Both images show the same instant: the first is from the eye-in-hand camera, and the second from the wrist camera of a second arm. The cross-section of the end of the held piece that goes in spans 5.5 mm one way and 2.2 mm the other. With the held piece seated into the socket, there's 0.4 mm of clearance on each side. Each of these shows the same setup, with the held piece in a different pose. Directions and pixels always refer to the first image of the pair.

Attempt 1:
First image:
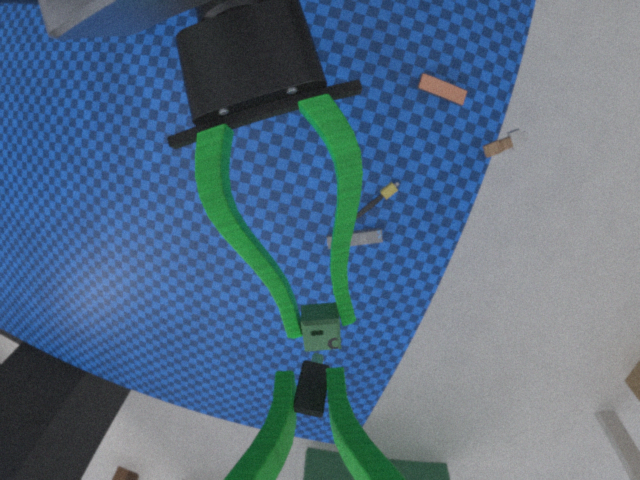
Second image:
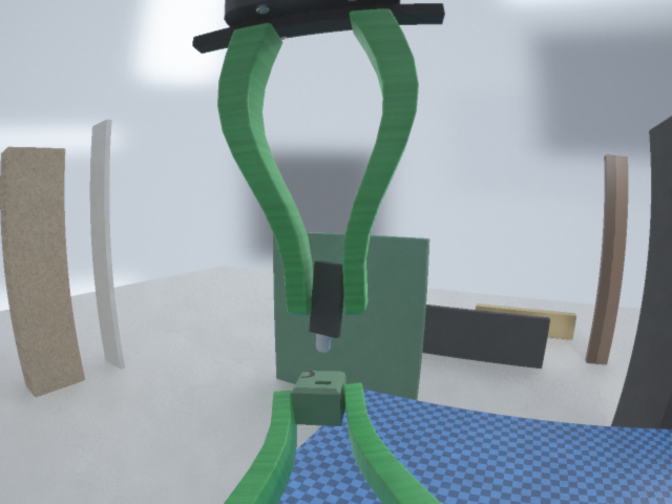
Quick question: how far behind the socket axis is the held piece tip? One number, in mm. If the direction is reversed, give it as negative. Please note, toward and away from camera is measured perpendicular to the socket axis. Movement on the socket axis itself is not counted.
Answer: 3.5
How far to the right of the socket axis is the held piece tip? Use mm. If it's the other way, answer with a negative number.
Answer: 0.2
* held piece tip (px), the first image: [318, 354]
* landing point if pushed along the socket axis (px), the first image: [317, 338]

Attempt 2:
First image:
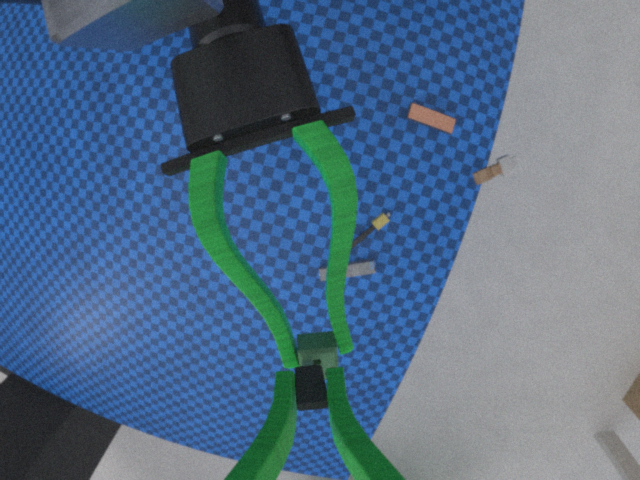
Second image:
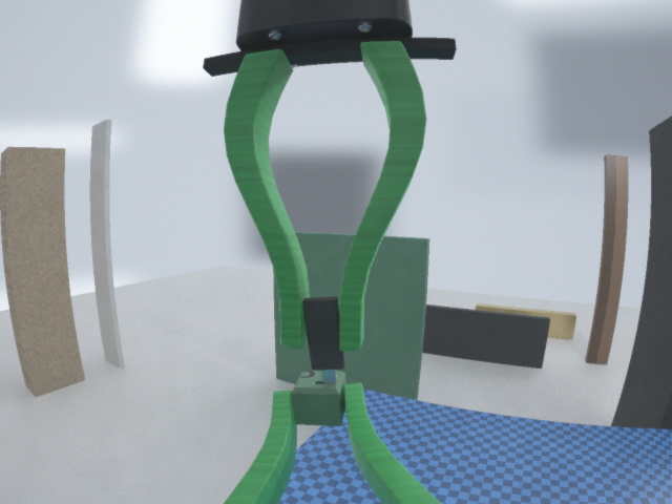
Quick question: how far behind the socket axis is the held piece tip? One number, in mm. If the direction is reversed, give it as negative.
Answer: -1.5
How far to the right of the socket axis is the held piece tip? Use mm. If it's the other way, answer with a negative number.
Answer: -3.3
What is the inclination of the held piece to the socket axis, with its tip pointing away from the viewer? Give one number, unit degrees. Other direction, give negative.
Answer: 6.2
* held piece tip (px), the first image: [307, 360]
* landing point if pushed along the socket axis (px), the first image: [307, 360]

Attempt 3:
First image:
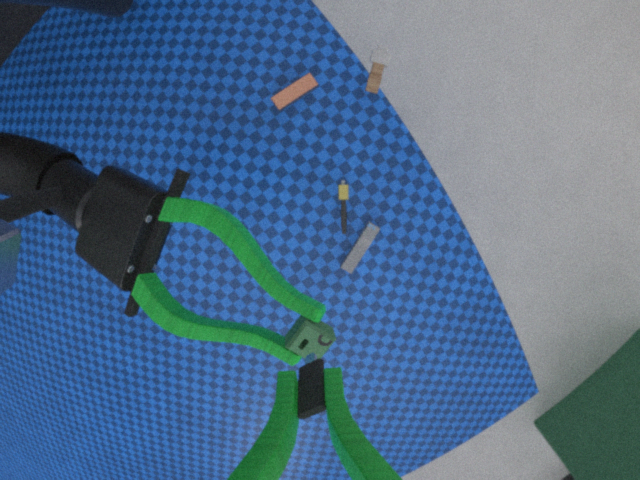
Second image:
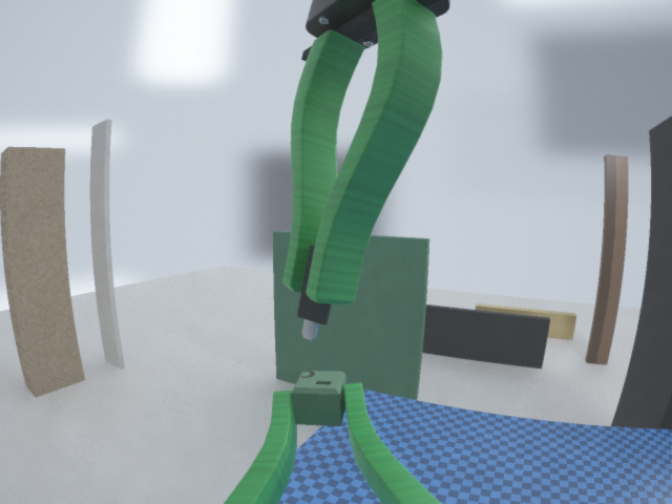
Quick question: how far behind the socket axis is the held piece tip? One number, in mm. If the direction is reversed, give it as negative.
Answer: -3.4
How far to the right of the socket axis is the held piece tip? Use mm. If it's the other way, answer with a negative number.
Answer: 3.1
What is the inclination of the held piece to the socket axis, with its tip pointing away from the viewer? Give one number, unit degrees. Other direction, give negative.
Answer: -13.7
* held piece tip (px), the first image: [310, 354]
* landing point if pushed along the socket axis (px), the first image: [308, 337]

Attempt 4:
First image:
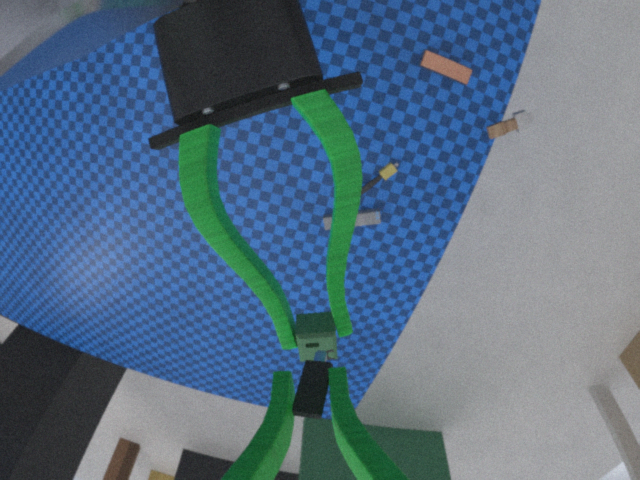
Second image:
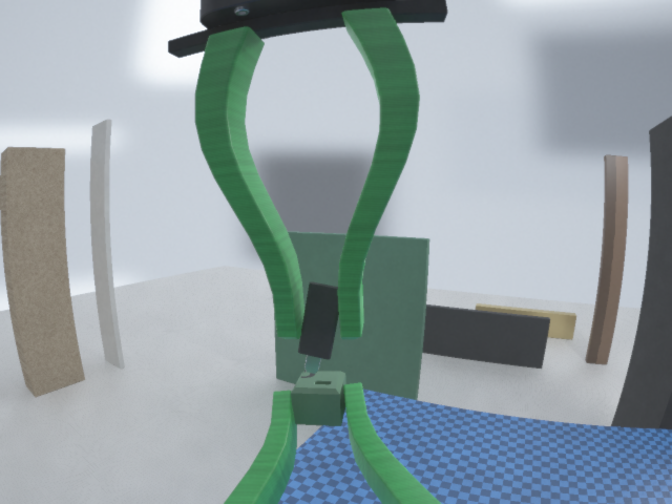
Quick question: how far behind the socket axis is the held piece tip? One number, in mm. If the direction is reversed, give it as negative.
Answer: -0.6
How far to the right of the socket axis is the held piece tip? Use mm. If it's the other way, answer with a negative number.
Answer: 4.3
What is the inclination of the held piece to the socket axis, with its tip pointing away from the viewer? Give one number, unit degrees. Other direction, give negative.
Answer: -1.8
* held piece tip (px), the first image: [321, 351]
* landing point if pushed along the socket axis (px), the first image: [321, 344]

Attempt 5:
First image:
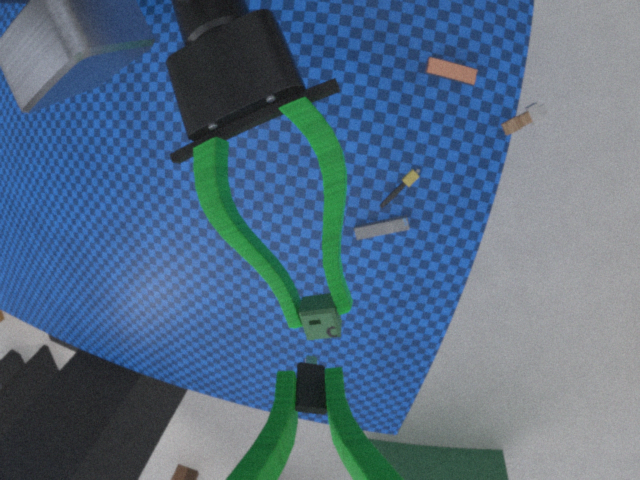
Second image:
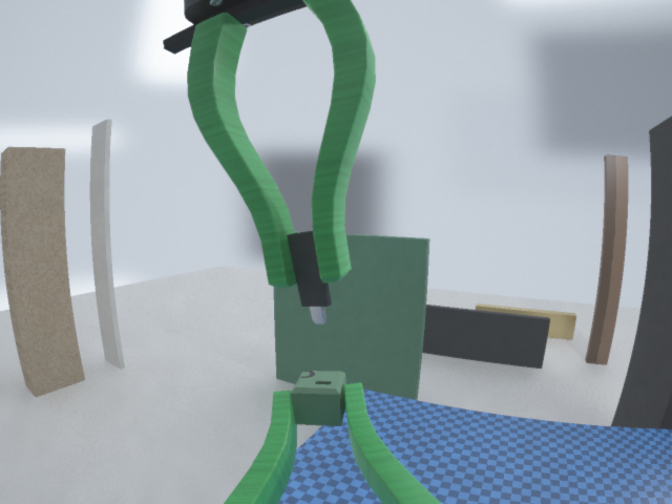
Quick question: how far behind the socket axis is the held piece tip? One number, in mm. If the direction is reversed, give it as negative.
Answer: 1.9
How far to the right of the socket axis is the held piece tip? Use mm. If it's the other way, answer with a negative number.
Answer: 0.6
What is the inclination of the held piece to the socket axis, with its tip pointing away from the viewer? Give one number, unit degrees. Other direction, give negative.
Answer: 7.0
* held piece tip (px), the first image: [311, 356]
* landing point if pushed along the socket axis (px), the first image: [315, 325]

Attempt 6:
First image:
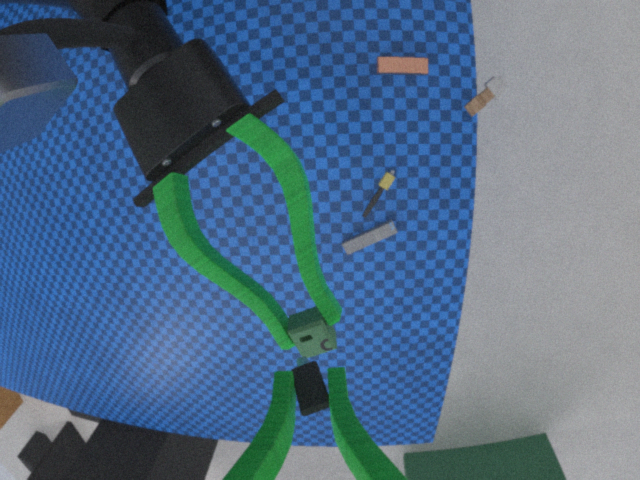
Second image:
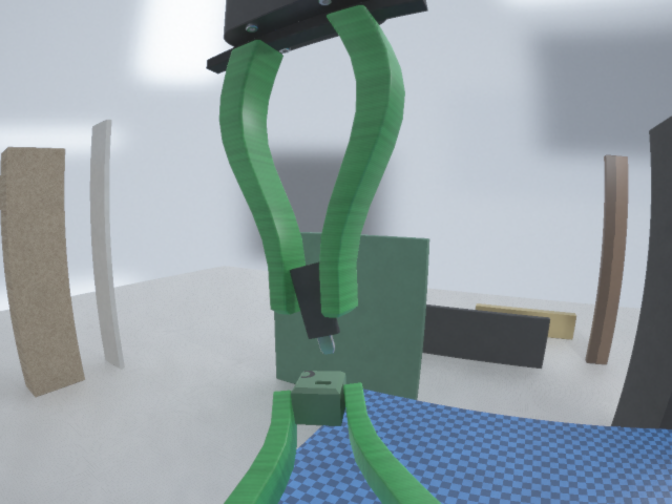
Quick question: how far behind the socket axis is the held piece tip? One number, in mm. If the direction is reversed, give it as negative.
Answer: 2.9
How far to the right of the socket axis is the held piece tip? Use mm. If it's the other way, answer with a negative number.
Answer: -1.7
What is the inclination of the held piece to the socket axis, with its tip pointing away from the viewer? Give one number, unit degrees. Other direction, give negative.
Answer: 4.4
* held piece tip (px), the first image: [301, 358]
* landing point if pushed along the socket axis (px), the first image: [302, 343]
